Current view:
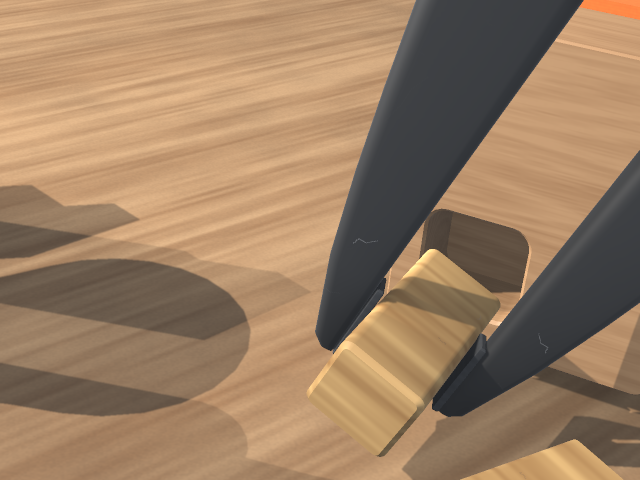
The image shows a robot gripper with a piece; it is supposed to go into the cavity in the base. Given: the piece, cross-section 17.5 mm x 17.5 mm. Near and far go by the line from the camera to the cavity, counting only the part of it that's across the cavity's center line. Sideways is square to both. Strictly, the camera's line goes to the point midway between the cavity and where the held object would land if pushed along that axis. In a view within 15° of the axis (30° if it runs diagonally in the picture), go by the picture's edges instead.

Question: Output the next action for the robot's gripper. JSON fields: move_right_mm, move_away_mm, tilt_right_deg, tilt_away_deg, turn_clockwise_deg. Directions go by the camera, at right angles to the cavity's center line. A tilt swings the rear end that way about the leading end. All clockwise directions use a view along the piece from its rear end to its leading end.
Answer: {"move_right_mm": -0.1, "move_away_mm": -0.2, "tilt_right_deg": 1, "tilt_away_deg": -4, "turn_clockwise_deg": -24}
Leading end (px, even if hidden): (446, 300)
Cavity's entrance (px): (471, 268)
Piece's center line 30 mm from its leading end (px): (379, 381)
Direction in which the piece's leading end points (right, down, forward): [0.48, -0.43, 0.76]
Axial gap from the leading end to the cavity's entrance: 14.6 mm
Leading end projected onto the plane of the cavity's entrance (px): (471, 268)
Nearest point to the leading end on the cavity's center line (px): (447, 299)
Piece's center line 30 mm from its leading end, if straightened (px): (386, 376)
